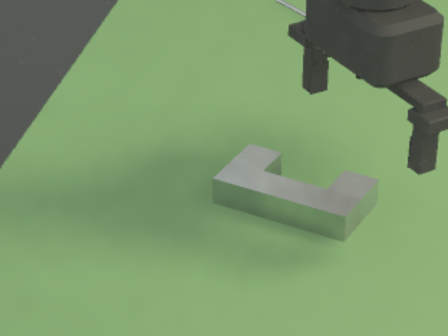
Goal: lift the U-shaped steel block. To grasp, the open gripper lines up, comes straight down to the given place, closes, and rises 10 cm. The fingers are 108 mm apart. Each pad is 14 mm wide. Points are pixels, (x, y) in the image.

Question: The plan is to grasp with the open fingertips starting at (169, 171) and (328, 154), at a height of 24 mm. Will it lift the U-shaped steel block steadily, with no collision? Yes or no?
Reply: No
